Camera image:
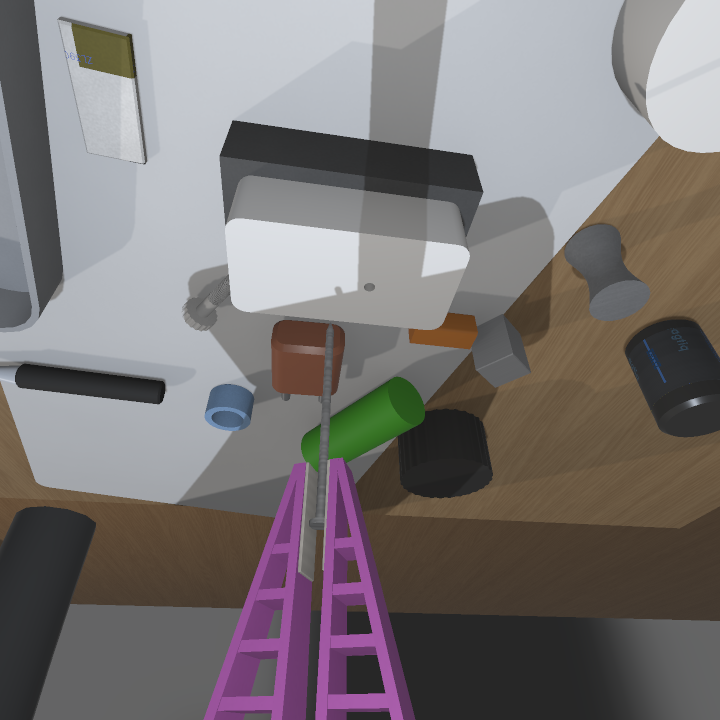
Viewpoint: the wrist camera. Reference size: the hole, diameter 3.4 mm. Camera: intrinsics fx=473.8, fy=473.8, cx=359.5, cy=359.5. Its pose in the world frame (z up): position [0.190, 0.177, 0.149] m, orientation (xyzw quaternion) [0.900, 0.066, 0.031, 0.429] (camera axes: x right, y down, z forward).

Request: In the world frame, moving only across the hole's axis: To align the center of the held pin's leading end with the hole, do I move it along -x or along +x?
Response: +x
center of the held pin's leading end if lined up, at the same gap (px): (370, 333)

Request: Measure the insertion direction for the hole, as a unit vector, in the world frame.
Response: [0.00, 0.00, -1.00]
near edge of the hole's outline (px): (369, 282)

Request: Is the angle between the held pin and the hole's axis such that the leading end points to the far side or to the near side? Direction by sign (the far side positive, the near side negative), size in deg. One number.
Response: -1
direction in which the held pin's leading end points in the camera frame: [0.00, -0.79, 0.62]

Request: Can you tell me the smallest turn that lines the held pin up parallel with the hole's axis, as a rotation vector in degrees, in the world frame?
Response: [-1, 0, 0]
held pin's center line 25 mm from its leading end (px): (326, 401)
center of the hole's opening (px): (369, 287)
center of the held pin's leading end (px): (330, 322)

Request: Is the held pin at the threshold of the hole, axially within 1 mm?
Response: no
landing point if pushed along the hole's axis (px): (333, 276)
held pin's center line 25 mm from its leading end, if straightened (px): (326, 400)

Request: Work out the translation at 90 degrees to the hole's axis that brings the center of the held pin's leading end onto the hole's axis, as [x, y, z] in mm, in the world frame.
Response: [11.2, -2.8, 0.0]
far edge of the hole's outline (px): (369, 291)
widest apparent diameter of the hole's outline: 11 px
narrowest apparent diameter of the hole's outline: 8 px

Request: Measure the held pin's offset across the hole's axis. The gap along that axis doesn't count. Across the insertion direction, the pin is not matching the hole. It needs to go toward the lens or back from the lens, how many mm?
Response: Back from the lens, 4 mm.
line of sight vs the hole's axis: 42°
